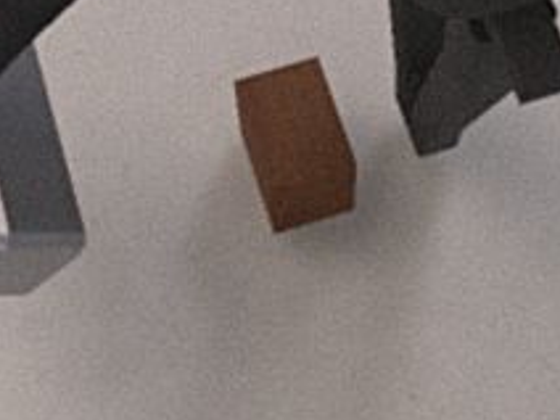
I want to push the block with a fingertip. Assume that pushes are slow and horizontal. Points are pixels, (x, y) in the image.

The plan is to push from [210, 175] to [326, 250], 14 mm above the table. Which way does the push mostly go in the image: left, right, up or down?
right

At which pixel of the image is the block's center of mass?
[295, 147]

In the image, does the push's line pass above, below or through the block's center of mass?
Below it

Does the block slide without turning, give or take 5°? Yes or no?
No
